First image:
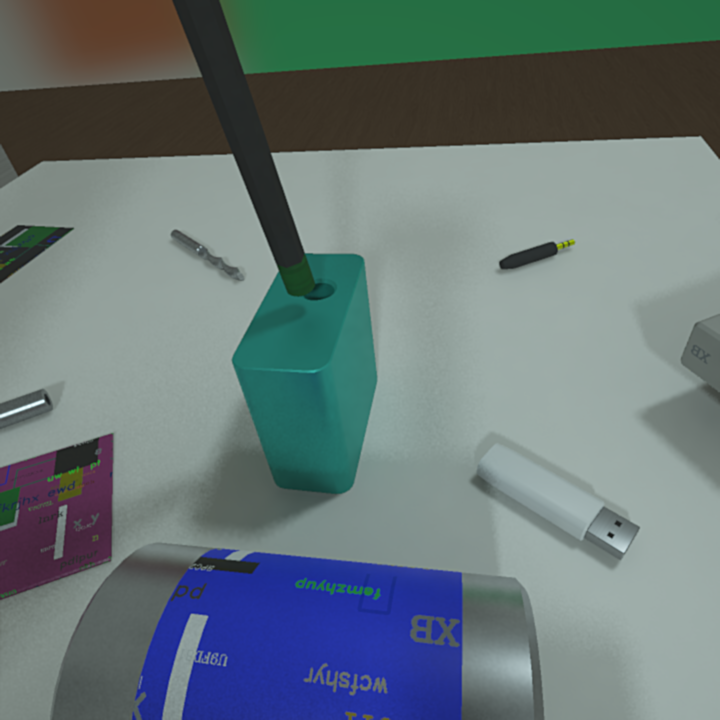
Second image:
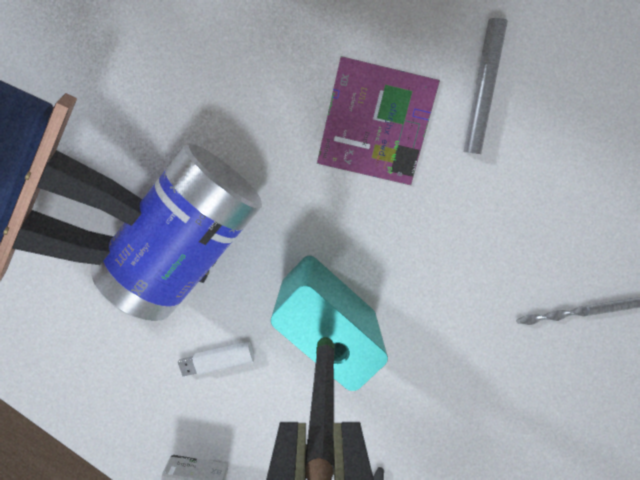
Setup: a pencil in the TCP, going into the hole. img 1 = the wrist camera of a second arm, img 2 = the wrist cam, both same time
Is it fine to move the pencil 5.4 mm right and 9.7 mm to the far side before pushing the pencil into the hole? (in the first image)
No. Swing the pencil's tail end 7° right and 4° to the far side, pivoting on its leading end. Then make that move, and guide it straight in.
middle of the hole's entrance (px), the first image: [318, 289]
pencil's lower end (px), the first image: [301, 289]
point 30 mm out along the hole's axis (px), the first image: [303, 209]
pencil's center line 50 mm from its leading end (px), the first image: [247, 141]
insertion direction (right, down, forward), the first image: [0.10, 0.74, 0.66]
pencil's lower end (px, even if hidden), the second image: [325, 345]
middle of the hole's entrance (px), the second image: [337, 353]
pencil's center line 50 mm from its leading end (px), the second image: [323, 383]
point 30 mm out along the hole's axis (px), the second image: [339, 382]
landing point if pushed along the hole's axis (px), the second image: [325, 338]
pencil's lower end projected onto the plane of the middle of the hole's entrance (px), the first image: [305, 307]
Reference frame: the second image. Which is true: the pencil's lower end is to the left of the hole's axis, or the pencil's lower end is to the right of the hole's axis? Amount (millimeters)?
left, 6.7 mm
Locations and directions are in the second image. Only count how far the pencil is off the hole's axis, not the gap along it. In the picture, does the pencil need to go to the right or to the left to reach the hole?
It needs to go to the right.
